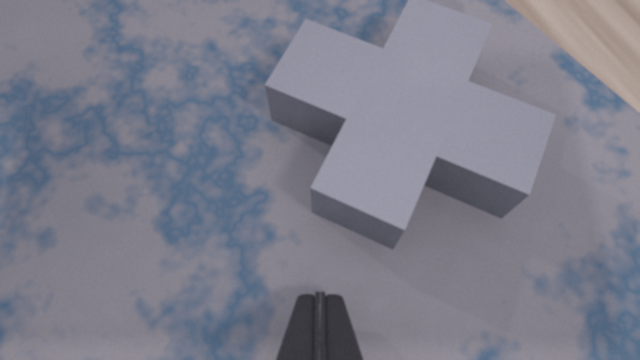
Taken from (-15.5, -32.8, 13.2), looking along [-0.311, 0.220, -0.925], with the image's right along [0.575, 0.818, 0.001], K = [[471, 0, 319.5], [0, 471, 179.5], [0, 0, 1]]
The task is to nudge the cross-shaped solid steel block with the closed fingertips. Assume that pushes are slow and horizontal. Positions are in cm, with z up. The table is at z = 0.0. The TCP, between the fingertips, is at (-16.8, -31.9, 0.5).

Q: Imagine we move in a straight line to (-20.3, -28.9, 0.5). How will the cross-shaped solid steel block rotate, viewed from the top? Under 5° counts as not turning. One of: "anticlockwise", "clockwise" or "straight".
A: clockwise
